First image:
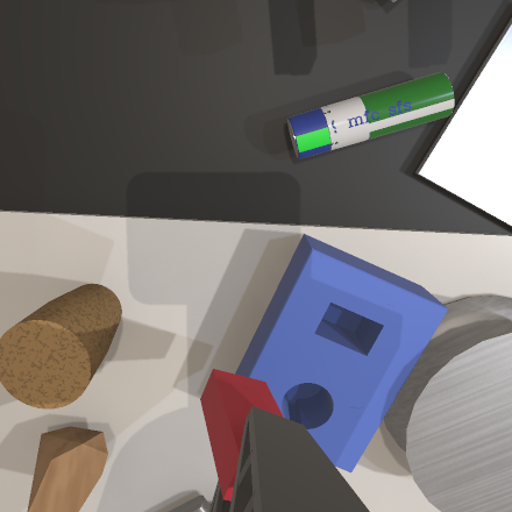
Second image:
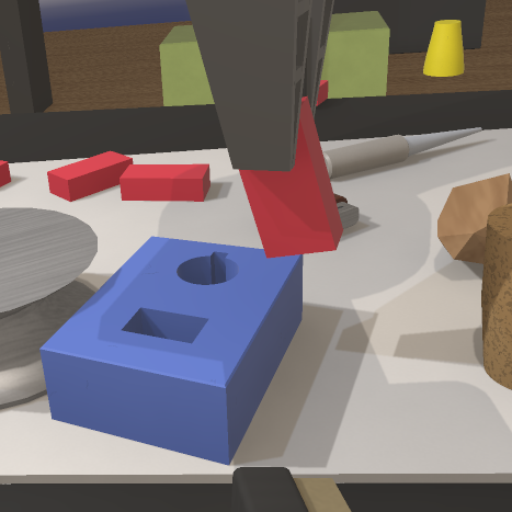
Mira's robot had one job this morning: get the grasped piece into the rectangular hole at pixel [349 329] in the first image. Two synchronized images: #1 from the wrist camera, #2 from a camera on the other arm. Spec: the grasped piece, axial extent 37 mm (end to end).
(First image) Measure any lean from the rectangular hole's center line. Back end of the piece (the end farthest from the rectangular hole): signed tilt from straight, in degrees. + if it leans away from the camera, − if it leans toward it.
4.5°

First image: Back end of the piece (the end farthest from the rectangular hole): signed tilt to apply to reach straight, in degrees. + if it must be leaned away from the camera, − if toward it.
-4.5°

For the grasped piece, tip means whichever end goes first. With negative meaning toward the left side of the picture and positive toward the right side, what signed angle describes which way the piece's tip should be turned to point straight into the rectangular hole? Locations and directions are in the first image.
+14.1°

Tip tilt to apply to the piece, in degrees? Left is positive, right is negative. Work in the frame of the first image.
-14.1°

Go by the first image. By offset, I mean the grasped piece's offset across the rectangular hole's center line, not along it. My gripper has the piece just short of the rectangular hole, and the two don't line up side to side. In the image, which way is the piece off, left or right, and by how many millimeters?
Left, 39.1 mm

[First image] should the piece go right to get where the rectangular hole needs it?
yes

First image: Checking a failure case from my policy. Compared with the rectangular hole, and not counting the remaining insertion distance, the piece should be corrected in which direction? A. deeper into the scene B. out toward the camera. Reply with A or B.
B

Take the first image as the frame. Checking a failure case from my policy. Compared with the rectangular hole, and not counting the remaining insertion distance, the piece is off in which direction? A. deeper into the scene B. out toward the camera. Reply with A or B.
A

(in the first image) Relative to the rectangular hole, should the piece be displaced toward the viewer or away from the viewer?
Toward the viewer
